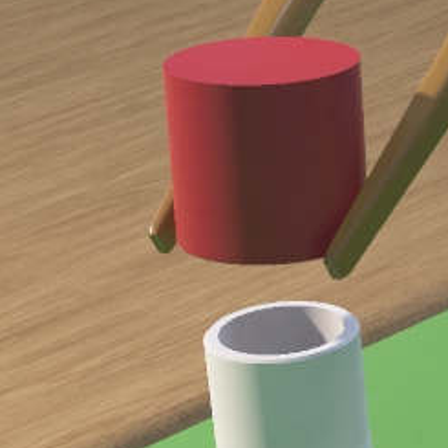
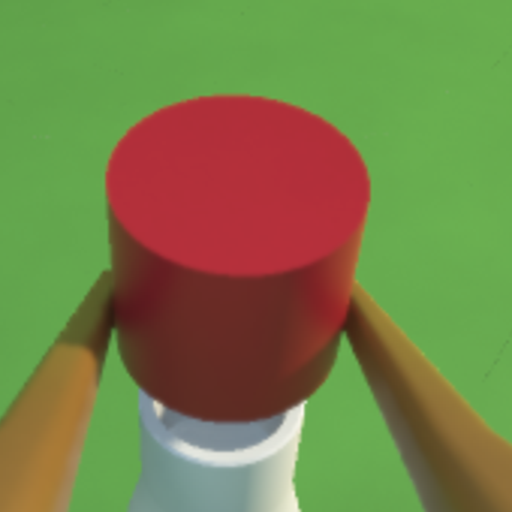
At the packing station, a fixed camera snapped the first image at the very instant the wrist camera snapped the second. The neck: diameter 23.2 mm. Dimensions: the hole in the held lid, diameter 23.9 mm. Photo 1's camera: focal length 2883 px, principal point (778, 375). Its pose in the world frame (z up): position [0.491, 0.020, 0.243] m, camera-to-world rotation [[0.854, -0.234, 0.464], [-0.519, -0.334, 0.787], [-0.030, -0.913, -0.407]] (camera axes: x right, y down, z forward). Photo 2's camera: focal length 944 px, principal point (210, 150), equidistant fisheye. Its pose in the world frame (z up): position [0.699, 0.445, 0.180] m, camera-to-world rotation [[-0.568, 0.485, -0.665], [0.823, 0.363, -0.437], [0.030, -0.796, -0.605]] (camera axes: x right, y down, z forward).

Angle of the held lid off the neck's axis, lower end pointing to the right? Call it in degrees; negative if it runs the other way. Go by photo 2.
-0.2

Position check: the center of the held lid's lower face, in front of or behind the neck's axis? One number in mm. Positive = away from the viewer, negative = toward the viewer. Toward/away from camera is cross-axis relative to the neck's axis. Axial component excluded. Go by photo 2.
-0.9

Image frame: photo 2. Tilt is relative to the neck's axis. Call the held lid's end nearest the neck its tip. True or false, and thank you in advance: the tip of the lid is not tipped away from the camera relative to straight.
False

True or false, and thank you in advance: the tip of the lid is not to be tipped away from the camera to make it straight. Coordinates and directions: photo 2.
True

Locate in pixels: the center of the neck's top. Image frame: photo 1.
(281, 329)

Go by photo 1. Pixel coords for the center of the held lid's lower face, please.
(274, 235)

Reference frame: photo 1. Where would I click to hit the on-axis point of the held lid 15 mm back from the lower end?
(267, 138)

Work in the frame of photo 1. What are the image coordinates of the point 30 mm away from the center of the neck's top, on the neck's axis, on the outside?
(261, 140)

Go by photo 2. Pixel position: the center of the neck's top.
(221, 395)

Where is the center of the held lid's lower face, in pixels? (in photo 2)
(228, 330)

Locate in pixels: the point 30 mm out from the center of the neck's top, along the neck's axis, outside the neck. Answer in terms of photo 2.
(231, 237)

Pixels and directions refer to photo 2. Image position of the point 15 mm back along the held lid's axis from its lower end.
(233, 250)

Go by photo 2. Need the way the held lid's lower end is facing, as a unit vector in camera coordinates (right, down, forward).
[-0.03, 0.75, 0.66]

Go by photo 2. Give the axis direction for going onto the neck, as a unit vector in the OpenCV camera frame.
[-0.03, 0.80, 0.61]

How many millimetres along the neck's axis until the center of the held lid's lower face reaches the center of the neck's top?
14.7 mm

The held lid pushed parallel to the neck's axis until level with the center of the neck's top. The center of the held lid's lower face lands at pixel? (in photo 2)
(223, 401)

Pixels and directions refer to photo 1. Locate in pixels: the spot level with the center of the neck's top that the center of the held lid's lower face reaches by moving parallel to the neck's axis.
(283, 327)

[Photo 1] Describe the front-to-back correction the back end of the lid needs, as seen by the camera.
Leaning toward the camera
